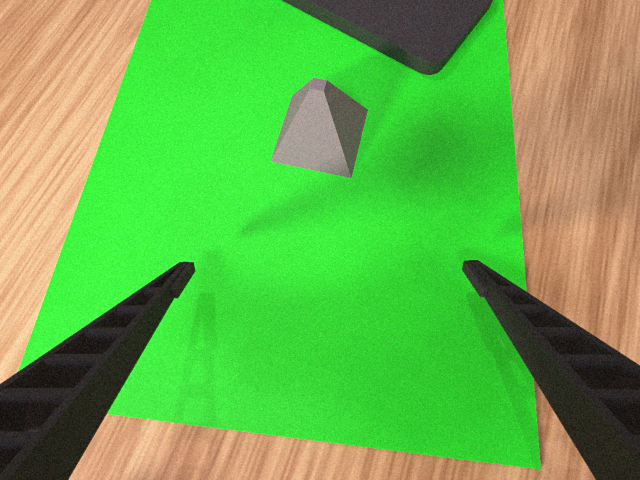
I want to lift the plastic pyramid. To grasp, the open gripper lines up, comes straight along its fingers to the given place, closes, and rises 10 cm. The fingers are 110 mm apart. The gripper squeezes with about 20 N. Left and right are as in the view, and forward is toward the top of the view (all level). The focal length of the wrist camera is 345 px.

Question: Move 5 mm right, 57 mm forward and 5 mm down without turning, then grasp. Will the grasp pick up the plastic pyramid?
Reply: No.
